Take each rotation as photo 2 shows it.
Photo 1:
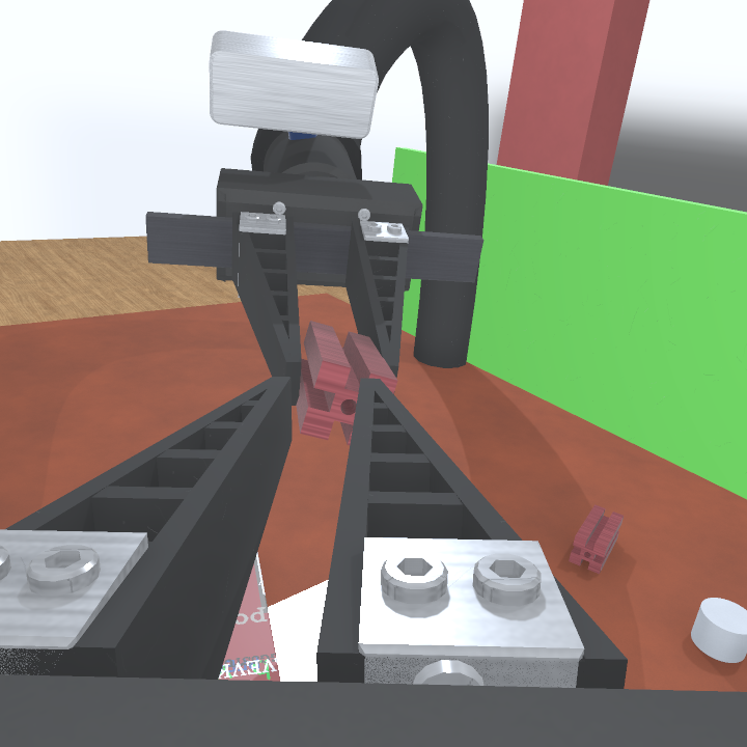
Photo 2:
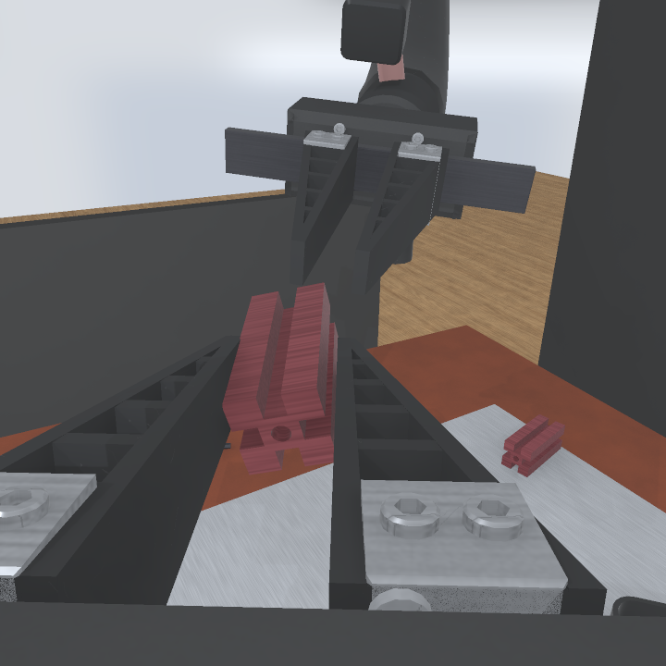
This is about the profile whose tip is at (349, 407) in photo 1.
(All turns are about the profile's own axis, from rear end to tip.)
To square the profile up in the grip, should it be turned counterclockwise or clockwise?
clockwise
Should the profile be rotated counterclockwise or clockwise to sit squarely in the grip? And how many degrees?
clockwise, 13°
